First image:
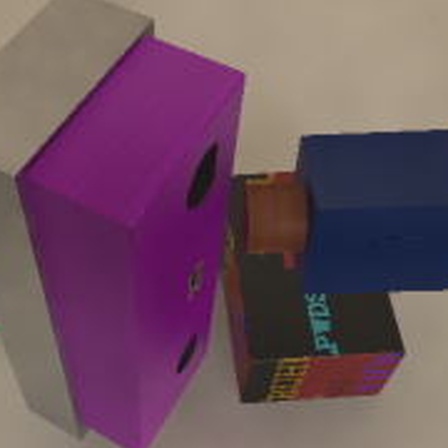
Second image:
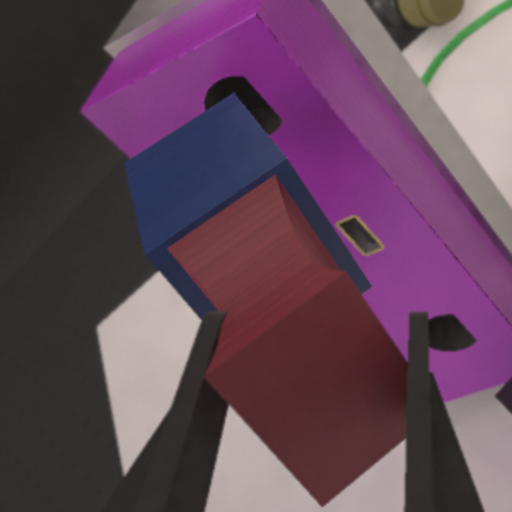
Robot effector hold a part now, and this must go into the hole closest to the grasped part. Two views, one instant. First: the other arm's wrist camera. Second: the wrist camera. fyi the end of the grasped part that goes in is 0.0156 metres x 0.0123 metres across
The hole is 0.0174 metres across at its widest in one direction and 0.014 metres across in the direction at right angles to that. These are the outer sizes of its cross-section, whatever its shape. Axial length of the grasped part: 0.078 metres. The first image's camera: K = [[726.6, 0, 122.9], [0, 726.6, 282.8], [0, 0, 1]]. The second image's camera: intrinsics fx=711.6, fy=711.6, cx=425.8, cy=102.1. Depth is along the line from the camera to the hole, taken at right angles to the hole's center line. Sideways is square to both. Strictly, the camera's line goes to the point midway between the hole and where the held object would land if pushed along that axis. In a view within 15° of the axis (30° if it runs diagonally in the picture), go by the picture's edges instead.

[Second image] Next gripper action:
Swing the part's tail end 16.4° to the left and 27.6° away from the viewer, pivoting on its tip. Twist it 7.3° anticlockwise, as seen from its tail end. Move the part 3.2 mm to the right and 5.2 mm toward the viewer. Then slide it straight in.
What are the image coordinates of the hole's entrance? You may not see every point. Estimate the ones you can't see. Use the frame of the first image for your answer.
(205, 175)
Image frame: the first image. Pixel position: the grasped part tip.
(244, 218)
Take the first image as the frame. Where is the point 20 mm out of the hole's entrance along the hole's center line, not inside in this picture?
(284, 210)
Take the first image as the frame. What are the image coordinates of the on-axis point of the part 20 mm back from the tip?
(335, 215)
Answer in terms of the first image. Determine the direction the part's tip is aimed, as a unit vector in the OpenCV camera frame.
[-1.00, 0.03, 0.06]
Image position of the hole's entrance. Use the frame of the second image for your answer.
(244, 108)
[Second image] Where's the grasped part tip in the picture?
(209, 160)
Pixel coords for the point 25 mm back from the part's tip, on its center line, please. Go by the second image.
(234, 208)
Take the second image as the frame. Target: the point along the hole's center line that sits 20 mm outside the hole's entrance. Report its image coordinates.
(223, 169)
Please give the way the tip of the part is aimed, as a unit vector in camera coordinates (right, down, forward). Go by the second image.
[-0.44, -0.27, 0.86]
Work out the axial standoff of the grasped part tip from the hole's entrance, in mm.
13.3
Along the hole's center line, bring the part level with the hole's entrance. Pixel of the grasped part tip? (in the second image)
(224, 121)
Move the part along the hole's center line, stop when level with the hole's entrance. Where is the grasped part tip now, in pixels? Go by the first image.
(192, 194)
